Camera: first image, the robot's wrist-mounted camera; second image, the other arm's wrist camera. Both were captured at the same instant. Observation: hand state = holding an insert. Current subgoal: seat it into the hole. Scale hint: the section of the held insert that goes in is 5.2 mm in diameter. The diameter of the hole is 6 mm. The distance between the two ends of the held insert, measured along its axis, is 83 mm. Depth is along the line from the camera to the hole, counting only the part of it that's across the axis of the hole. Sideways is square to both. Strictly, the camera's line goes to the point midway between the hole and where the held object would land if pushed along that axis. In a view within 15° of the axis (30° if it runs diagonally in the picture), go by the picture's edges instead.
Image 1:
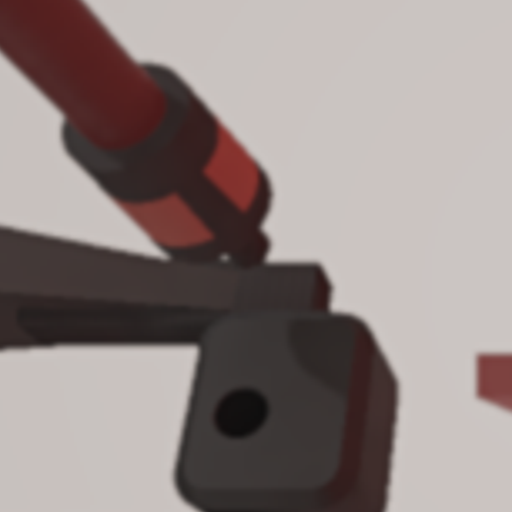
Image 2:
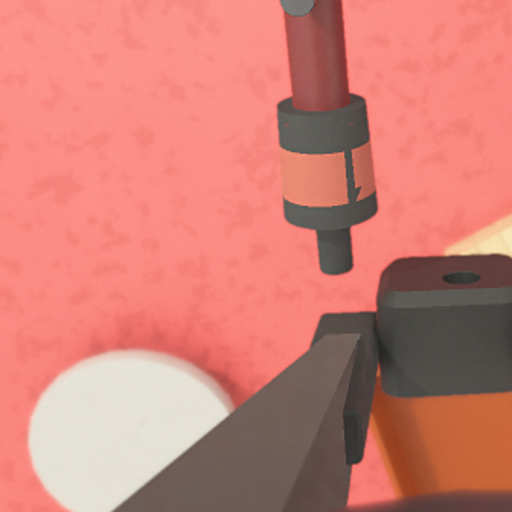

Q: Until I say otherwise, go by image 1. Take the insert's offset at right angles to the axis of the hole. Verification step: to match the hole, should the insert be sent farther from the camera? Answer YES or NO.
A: NO
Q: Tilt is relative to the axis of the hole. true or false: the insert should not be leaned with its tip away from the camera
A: false
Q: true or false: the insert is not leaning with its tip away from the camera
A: true
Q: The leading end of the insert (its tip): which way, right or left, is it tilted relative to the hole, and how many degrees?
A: Right, 5°
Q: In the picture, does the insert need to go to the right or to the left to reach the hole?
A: It needs to go to the left.
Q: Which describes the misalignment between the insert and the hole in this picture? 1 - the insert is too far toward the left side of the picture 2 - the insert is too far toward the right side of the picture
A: 2
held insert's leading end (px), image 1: (251, 250)
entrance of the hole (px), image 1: (241, 412)
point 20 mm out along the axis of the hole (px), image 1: (168, 339)
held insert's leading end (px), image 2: (336, 268)
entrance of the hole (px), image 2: (461, 277)
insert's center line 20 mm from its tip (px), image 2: (325, 145)
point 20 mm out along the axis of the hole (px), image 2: (458, 153)
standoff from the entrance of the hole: 2.7 mm
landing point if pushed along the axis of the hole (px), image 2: (337, 285)
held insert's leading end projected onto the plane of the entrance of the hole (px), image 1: (258, 261)
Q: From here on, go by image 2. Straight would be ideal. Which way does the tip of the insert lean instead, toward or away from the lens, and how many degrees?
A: Away from the lens, 7°
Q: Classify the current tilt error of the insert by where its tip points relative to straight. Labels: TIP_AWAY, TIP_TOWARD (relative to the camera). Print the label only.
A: TIP_AWAY
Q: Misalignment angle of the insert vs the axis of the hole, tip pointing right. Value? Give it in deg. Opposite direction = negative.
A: 1
